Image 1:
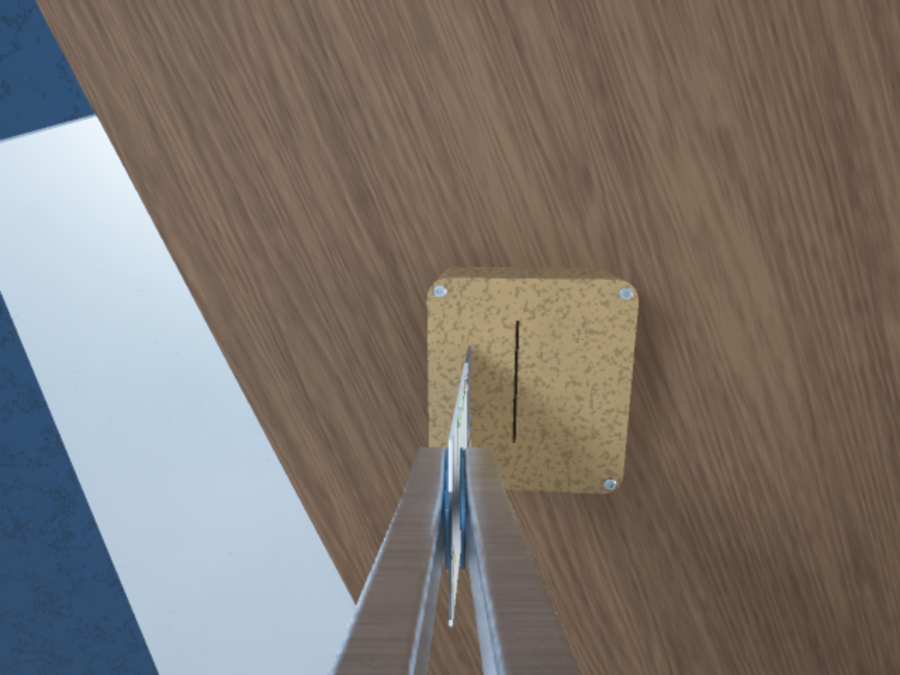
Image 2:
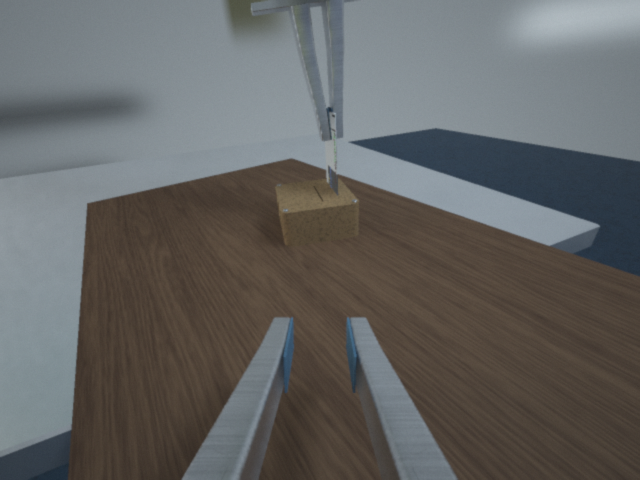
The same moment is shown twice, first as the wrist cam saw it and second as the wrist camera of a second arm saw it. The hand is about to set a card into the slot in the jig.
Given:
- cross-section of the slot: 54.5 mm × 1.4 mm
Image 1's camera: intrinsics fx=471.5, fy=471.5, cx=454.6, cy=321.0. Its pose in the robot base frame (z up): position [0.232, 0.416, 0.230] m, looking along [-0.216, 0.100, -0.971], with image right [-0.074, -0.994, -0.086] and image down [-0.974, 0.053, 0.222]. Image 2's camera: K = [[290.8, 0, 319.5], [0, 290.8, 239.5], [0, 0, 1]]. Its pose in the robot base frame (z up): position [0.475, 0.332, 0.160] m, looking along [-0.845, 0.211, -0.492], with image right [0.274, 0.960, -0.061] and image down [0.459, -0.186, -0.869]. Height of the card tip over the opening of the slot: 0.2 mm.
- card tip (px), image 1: [469, 405]
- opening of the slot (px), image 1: [515, 383]
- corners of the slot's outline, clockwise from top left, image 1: [515, 322], [519, 323], [515, 441], [512, 440]
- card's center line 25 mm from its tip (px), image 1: [465, 431]
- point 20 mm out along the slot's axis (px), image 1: [517, 402]
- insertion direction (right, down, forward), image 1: [0.09, -0.22, 0.97]
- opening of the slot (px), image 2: [318, 193]
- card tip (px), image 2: [332, 188]
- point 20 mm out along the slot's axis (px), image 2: [317, 176]
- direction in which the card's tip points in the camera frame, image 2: [0.06, 0.87, 0.49]
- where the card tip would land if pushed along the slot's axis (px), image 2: [332, 188]
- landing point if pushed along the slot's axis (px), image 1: [469, 404]
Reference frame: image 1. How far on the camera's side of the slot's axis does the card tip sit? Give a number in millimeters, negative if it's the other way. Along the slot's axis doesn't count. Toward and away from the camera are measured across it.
-10
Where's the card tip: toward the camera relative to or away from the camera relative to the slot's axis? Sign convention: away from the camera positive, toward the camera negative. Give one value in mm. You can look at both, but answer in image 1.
10
